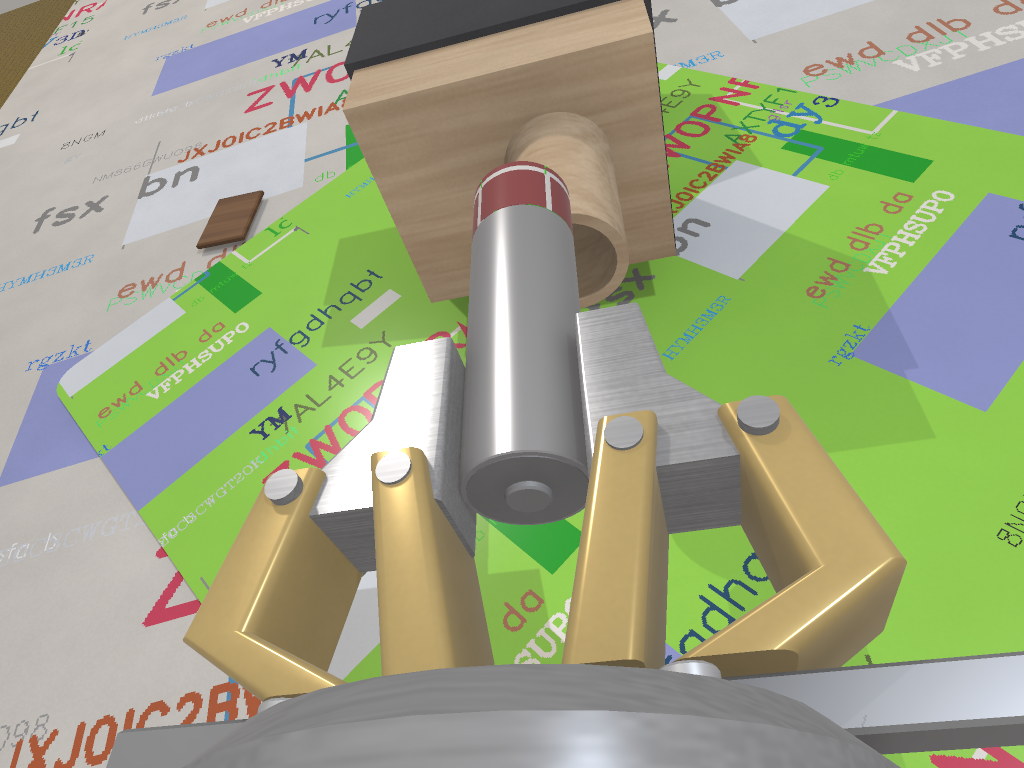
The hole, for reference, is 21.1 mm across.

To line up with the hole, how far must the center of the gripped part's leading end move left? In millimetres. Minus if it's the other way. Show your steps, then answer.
Tip at (521, 202), hole at (566, 265)
Gap along the axis ≈ 0.1 mm
Pushed straight in, it lands at (521, 201)
Its miss has a component of 40.9 px left
Scale that way ≈ 5.01 px/mm
Offset = 40.9 / 5.01 = 8.2 mm
=> -8.2
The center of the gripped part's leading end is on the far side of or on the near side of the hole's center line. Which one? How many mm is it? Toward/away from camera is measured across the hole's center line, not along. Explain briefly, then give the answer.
Tip at (521, 202), hole at (566, 265)
Gap along the axis ≈ 0.1 mm
Pushed straight in, it lands at (521, 201)
Its miss has a component of 66.0 px to the near side
Scale that way ≈ 4.05 px/mm
Offset = 66.0 / 4.05 = 16.3 mm
=> near side, 16.3 mm
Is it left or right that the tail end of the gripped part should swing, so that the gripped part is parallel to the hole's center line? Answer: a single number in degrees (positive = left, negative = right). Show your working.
Tip at (521, 202)
50 mm back along its center line: (526, 404)
If it were straight, that would be at (526, 404)
The difference has a component of 0.0 px left
At about 6.84 px/mm, that's 0.0 / 6.84 = 0.0 mm
Its tail end leans asin(0.0 / 50) = 0° that way
=> 0
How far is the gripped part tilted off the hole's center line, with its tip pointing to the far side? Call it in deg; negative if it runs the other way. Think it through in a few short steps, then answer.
Tip at (521, 202)
50 mm back along its center line: (526, 404)
If it were straight, that would be at (526, 404)
The difference has a component of 0.0 px to the far side
At about 4.33 px/mm, that's 0.0 / 4.33 = 0.0 mm
Its tail end leans asin(0.0 / 50) = 0° that way
=> 0
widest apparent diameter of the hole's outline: 102 px
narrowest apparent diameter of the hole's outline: 78 px
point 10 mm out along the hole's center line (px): (569, 297)
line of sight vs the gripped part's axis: 35 degrees
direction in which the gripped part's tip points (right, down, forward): [0.00, -0.76, 0.65]
